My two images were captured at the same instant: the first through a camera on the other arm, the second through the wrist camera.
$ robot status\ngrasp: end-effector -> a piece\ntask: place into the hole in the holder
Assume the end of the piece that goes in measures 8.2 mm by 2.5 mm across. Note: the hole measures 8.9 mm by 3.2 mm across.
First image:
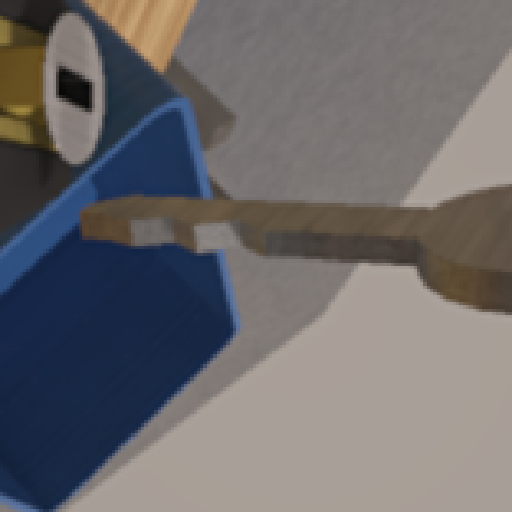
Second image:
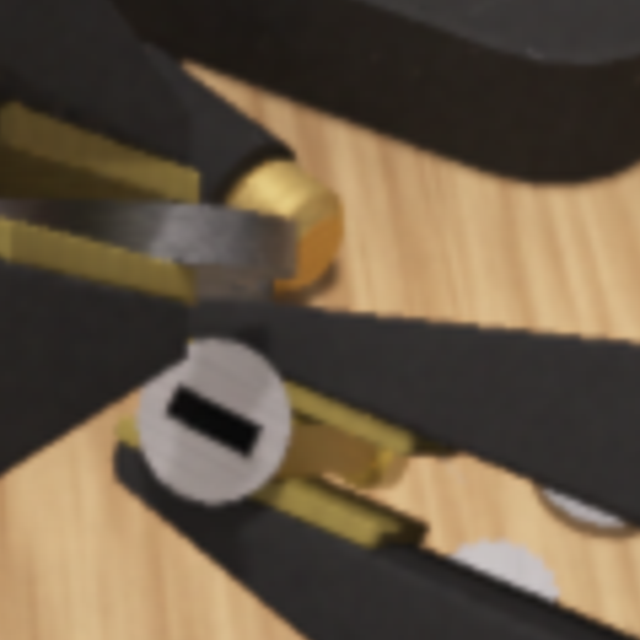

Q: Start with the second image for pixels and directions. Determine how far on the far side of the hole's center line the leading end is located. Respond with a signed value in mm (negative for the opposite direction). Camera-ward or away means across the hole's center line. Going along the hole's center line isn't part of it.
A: -2.7
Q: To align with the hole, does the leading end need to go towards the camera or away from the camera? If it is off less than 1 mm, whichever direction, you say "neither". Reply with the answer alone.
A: away
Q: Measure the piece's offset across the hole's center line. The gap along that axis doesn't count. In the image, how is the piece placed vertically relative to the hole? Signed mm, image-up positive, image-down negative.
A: +12.2 mm
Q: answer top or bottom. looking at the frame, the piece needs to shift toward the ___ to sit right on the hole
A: bottom
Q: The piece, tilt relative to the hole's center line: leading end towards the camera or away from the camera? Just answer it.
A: away
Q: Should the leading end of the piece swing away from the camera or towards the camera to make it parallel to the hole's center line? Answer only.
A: towards
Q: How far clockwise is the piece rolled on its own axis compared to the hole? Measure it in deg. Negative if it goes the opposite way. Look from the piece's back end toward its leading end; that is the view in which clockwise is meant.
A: -25
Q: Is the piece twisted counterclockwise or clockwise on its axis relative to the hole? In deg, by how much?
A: 25° counterclockwise
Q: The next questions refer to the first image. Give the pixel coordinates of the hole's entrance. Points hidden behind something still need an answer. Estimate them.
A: (74, 89)
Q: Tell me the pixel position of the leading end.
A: (86, 220)
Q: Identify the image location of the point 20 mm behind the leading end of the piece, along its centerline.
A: (280, 229)
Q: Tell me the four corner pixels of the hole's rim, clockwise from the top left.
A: (56, 62), (93, 82), (92, 114), (55, 97)
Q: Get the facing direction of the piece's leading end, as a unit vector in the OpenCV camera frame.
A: [-0.93, -0.07, 0.35]
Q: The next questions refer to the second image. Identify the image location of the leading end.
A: (255, 285)
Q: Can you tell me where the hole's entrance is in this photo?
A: (213, 421)
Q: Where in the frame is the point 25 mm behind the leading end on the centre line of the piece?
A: (189, 265)
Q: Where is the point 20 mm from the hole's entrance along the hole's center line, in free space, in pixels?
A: (126, 416)
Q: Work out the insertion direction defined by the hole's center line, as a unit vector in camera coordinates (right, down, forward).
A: [0.22, -0.08, 0.97]
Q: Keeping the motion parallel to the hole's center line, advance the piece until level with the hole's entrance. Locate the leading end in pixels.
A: (260, 286)
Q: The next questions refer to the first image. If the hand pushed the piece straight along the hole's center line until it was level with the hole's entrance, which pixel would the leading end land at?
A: (74, 220)
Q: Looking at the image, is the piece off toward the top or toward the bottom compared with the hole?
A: It's off toward the bottom of the image.
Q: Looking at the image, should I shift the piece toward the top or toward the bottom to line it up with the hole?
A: Shift it toward the top of the image.
